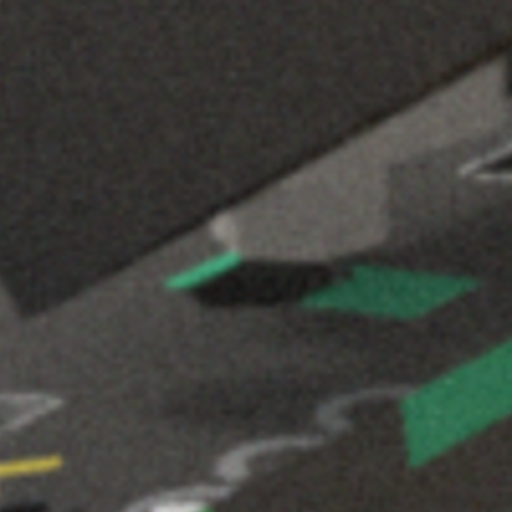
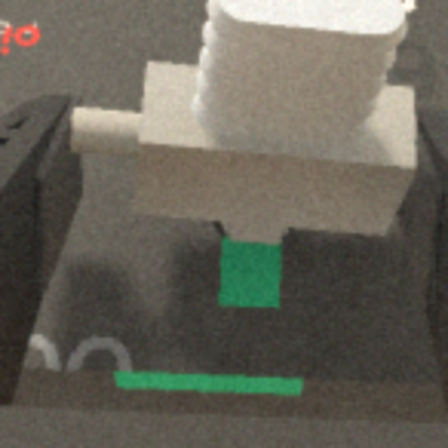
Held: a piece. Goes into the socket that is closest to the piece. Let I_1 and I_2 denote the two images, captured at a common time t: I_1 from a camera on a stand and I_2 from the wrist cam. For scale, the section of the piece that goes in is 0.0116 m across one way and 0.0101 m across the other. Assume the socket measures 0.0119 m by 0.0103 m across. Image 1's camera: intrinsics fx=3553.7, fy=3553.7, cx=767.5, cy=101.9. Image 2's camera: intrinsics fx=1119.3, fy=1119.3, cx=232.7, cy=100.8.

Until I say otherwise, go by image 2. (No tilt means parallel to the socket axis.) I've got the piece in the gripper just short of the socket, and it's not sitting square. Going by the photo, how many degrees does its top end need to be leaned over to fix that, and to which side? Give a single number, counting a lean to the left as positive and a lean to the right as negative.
6°
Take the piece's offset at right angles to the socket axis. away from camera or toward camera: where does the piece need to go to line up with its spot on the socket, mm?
away from camera, 2 mm
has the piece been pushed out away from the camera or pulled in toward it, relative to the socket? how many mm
pulled in toward the camera, 2 mm
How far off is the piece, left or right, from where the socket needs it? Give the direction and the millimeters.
1 mm right
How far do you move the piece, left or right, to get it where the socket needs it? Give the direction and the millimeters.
1 mm left
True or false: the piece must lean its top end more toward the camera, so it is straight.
False
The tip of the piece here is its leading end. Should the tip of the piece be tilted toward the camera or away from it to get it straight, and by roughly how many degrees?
Toward the camera, 4°
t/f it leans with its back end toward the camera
true
